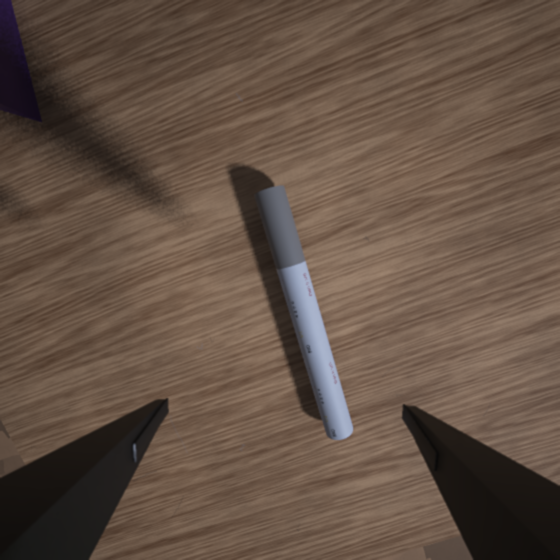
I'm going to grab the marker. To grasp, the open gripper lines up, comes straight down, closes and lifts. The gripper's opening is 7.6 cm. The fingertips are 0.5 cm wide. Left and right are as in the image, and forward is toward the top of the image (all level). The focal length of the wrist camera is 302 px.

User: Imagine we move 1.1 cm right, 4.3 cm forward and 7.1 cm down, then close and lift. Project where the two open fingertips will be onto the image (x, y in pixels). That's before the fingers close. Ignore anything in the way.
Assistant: (234, 258) and (376, 260)

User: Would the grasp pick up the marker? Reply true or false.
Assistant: true
